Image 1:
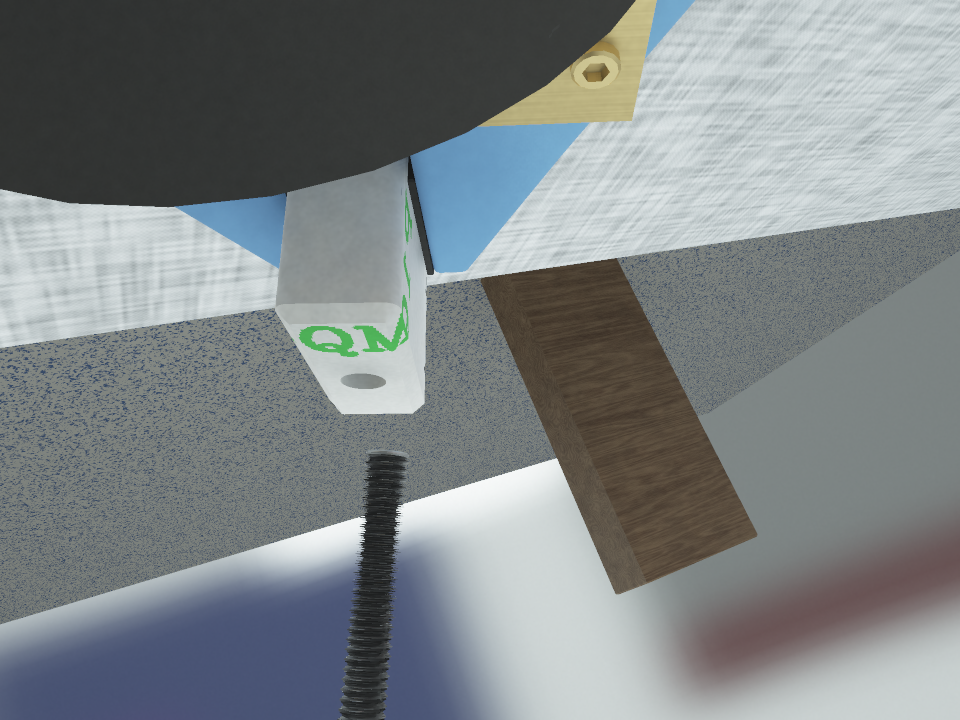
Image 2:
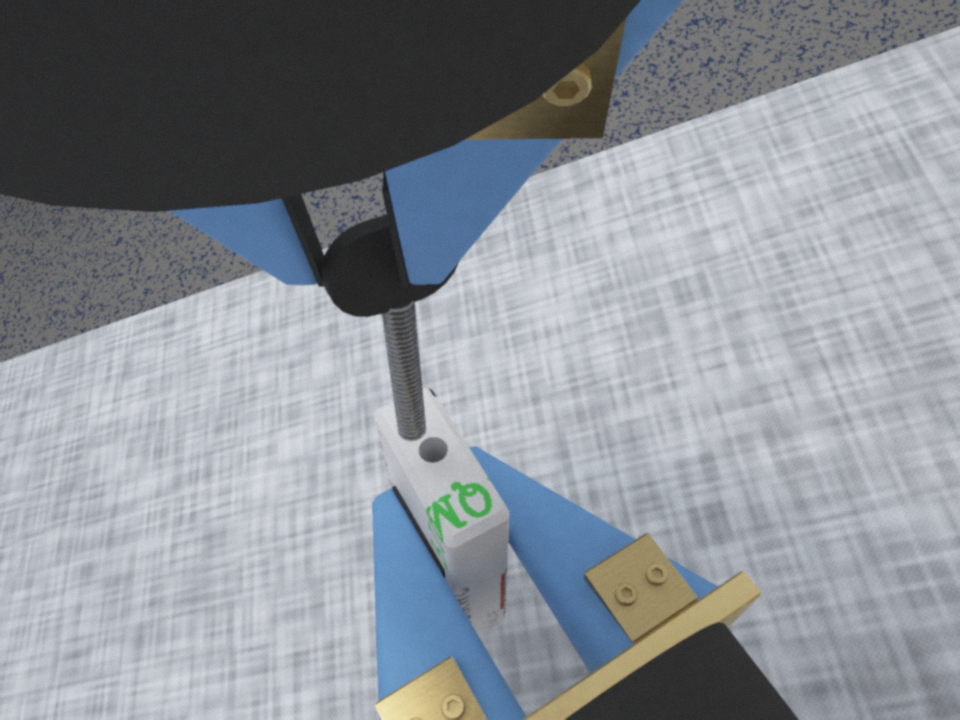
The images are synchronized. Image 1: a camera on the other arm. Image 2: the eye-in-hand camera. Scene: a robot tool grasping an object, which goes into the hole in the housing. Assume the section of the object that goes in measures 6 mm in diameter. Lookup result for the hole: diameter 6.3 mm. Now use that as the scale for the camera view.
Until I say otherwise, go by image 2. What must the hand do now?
Swing the object's back end 8 deg toward the camera, pivoting on its leading end. Move the object 3.7 mm right and 0.6 mm away from the camera. Then push it straight in.
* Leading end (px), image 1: (387, 452)
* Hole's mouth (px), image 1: (363, 381)
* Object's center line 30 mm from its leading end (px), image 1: (364, 693)
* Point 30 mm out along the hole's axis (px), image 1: (351, 609)
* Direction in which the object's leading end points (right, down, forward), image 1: [0.07, -0.96, 0.26]
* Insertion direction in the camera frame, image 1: [-0.01, -0.92, 0.38]
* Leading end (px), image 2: (412, 430)
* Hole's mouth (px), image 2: (433, 449)
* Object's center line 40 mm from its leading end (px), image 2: (394, 274)
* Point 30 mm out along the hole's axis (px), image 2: (422, 367)
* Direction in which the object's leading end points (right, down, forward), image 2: [0.01, 0.71, 0.70]
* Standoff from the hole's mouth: 10.0 mm
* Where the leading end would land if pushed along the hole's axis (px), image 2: (416, 455)
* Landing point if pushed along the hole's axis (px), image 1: (390, 382)
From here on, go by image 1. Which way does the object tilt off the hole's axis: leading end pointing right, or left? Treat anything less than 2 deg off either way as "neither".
Right
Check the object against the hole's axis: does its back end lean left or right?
Left
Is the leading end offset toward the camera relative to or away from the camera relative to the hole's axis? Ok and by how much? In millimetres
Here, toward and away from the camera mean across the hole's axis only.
0.0 mm
